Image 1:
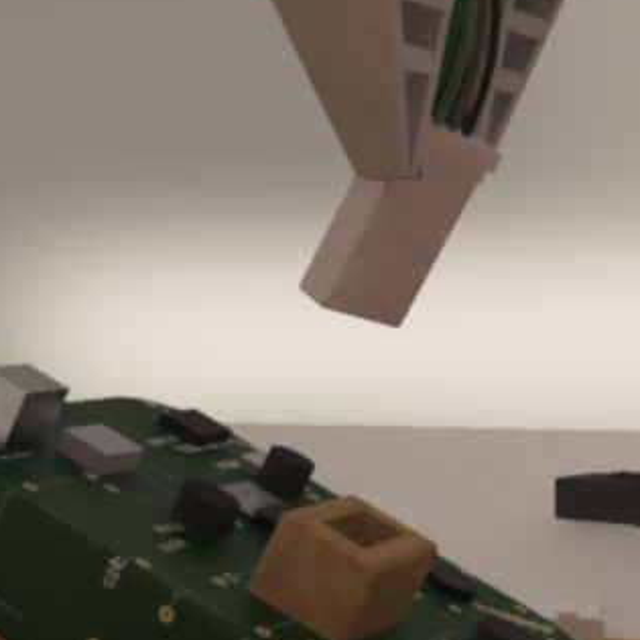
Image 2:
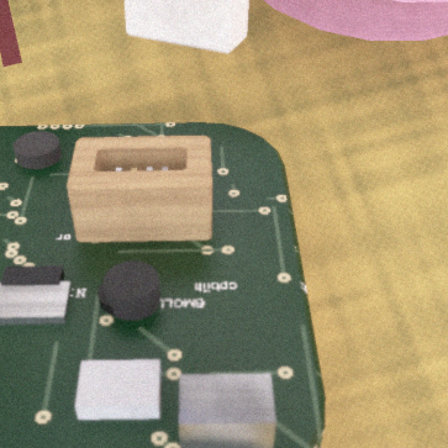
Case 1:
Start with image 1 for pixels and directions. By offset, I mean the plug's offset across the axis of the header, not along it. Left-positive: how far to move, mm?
-10.6 mm

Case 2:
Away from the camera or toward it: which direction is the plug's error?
Toward the camera.

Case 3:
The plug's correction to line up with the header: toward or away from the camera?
Away

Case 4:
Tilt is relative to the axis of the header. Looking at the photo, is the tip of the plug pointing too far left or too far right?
It's pointing too far left.

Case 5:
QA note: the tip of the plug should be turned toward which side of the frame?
Right

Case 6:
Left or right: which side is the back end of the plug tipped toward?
Right

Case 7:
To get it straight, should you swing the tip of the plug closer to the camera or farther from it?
closer

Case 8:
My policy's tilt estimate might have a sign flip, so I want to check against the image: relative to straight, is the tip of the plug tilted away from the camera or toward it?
The tip is tilted away from the camera.
